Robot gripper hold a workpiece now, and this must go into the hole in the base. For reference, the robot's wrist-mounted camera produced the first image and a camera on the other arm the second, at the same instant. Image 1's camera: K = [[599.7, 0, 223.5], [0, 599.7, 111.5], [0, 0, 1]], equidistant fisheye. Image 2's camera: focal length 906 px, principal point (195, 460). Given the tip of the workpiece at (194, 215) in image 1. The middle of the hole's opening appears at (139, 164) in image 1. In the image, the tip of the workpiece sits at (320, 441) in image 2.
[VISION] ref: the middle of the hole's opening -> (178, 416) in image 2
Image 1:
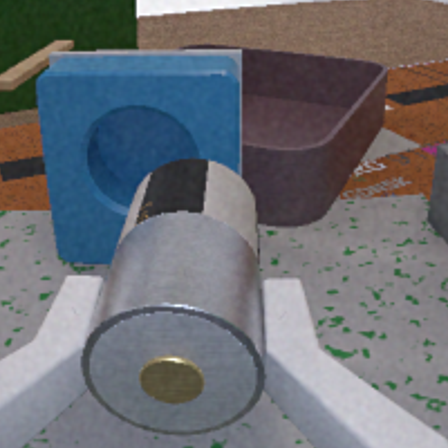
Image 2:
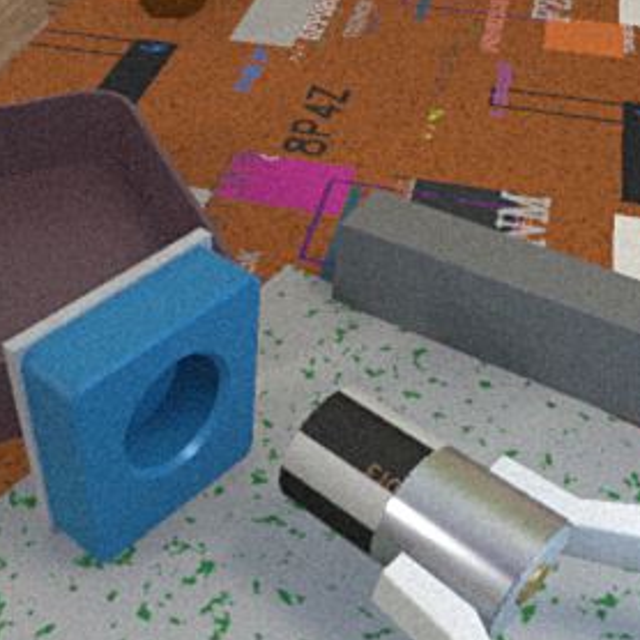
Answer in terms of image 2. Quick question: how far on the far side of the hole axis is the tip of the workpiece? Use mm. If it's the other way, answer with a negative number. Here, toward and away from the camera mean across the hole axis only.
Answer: 11.7
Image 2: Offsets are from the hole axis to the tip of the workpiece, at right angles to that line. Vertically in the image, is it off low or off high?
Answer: High
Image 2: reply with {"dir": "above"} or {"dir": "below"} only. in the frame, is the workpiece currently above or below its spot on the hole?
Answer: {"dir": "above"}
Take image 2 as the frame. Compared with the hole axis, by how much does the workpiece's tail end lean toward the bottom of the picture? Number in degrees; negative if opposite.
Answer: 0.0
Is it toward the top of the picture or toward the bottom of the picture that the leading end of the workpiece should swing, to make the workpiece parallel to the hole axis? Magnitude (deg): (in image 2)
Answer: 0.0°
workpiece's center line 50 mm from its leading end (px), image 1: (177, 338)
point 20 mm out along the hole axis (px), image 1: (128, 192)
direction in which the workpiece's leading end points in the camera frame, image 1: [0.02, -0.32, 0.95]
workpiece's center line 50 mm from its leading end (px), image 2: (488, 554)
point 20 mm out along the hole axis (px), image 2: (233, 456)
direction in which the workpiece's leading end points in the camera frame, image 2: [-0.70, -0.53, 0.48]
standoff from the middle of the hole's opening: 32.2 mm
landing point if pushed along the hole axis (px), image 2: (230, 380)
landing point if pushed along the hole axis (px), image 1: (201, 165)
